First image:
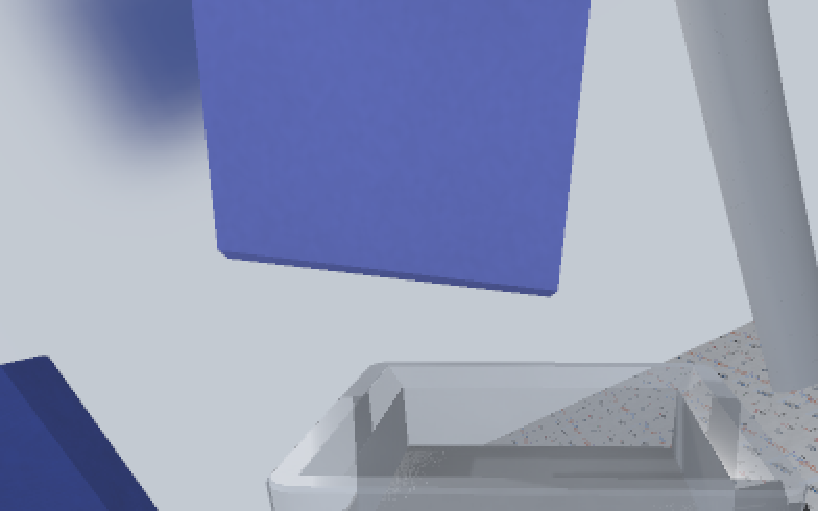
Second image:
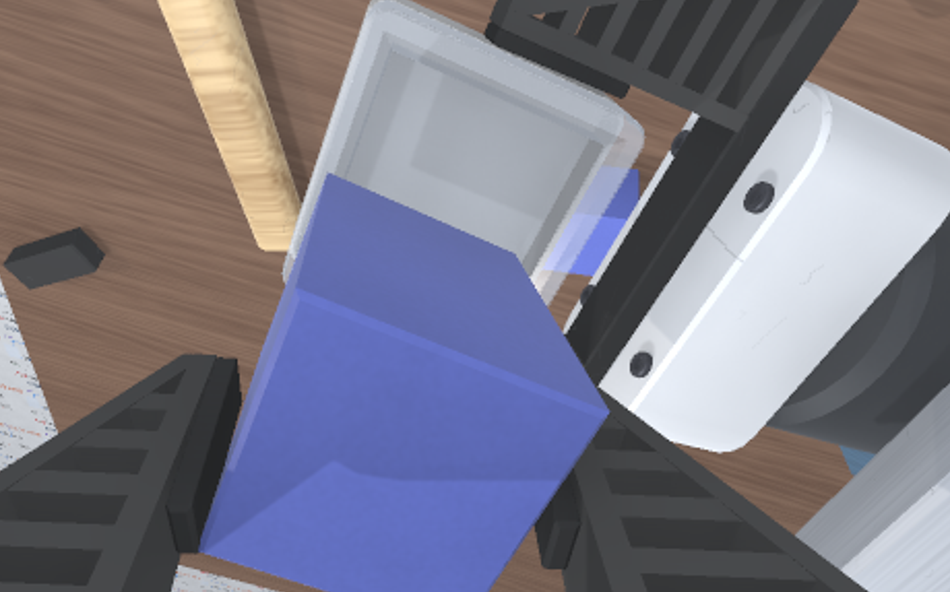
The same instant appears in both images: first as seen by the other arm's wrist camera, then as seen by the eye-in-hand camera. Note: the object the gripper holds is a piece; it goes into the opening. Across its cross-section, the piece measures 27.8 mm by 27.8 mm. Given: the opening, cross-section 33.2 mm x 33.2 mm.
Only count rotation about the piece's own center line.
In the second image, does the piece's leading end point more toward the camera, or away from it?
away

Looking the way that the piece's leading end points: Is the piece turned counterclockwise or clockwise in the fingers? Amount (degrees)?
clockwise, 20.9°

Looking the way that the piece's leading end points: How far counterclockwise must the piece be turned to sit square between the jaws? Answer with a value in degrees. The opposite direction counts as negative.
20.9
